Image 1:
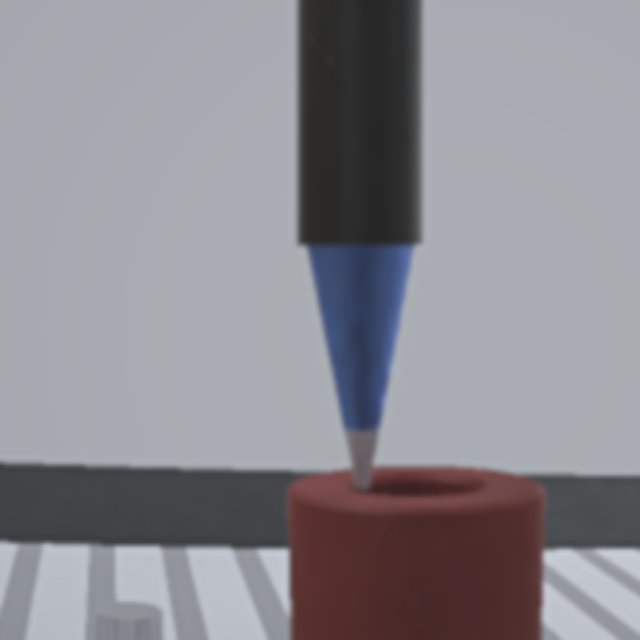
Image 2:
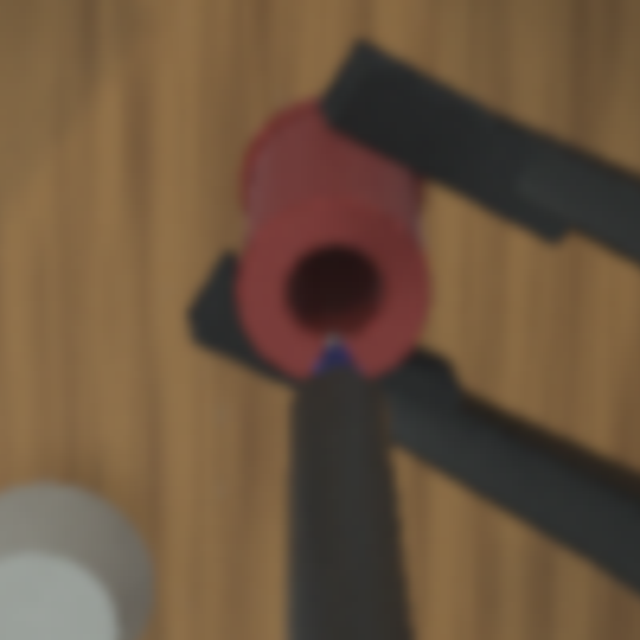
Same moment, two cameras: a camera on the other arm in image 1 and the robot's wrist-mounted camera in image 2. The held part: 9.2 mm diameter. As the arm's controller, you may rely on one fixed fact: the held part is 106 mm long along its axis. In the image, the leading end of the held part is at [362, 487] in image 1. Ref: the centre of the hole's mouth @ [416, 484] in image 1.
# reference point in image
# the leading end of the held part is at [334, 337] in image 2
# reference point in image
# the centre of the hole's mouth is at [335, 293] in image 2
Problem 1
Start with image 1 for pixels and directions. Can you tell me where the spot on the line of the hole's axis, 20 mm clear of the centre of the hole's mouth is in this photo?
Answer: [416, 219]
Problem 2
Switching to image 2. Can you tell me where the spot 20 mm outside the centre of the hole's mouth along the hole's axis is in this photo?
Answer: [336, 371]
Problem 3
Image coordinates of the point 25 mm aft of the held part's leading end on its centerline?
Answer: [339, 448]
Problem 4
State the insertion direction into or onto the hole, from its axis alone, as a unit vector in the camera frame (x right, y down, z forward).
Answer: [0.00, -0.15, 0.99]
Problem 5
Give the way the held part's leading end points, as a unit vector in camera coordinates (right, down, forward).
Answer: [-0.01, -0.16, 0.99]
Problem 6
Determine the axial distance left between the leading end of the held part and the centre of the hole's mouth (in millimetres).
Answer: 0.2 mm
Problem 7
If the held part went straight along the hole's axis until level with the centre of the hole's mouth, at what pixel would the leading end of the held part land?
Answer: [334, 337]
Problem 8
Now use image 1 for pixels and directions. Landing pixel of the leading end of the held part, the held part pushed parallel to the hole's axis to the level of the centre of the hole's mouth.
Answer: [362, 489]
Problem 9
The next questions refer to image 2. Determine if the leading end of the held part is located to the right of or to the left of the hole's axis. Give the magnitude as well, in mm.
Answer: left, 0.2 mm
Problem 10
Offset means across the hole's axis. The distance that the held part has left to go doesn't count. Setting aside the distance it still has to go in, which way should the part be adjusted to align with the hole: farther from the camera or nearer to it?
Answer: Nearer
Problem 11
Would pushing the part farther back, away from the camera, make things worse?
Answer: Yes
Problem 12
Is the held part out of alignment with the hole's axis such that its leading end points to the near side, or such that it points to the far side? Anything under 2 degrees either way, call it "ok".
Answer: ok
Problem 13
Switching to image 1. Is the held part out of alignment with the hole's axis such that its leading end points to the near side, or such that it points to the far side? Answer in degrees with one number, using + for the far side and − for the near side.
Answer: 1.1
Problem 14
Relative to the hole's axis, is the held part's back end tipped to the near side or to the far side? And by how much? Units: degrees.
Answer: near side, 1.1 degrees
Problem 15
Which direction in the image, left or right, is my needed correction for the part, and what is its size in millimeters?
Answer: Right, 4.0 mm
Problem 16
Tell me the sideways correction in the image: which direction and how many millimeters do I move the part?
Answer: Right, 4.0 mm
